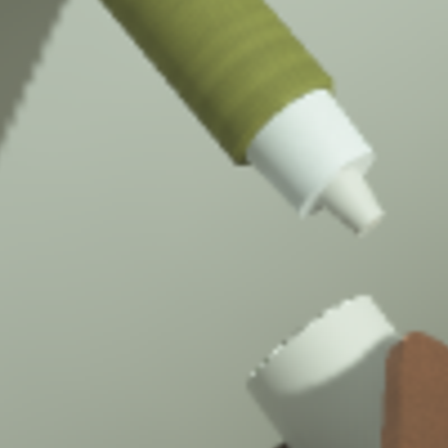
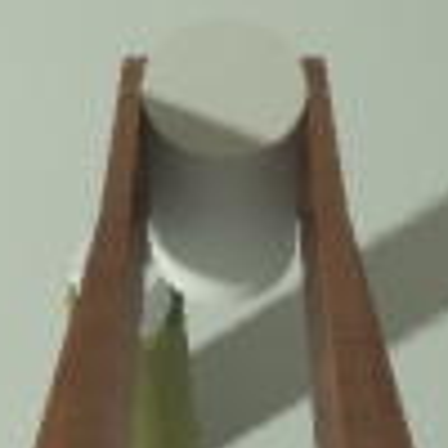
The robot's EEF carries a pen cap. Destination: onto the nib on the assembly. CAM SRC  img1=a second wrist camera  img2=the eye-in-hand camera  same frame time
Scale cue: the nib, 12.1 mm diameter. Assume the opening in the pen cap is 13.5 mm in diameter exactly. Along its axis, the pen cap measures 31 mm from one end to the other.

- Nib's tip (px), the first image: (371, 224)
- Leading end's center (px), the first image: (307, 341)
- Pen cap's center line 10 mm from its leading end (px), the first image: (361, 414)
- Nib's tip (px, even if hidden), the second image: (114, 236)
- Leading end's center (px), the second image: (223, 237)
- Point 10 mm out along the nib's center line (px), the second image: (107, 191)
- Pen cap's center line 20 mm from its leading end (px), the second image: (223, 144)
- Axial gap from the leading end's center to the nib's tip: 5.3 mm
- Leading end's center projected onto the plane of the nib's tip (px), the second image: (225, 260)
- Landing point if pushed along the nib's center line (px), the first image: (277, 305)
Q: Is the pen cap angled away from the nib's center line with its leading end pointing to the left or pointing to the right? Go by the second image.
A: Left
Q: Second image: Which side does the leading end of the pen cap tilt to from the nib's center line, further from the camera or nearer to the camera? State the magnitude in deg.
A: 1 degree further
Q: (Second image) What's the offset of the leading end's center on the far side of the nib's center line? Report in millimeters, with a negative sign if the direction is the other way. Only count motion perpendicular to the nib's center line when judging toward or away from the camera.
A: -5.1
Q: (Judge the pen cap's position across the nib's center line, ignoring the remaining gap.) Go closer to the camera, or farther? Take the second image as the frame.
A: Farther.
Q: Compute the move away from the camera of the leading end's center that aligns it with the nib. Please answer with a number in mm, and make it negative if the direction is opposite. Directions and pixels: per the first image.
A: -0.8
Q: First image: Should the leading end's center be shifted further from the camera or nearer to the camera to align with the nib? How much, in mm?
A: 0.8 mm nearer
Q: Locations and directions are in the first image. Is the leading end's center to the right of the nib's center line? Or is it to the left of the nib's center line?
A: Left
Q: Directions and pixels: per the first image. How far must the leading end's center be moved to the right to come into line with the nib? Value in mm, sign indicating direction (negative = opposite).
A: 13.7
